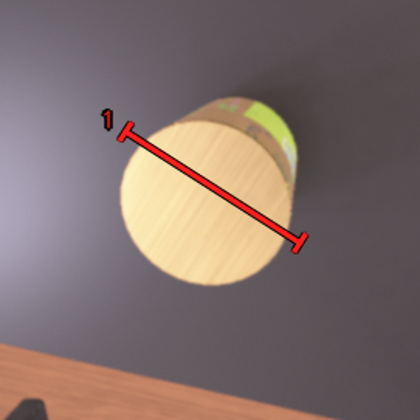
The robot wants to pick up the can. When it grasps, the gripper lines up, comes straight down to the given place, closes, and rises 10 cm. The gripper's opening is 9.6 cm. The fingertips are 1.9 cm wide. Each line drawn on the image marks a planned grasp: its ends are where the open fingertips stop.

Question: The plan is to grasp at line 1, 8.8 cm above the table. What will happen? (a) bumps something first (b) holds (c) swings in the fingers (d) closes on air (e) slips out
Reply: b
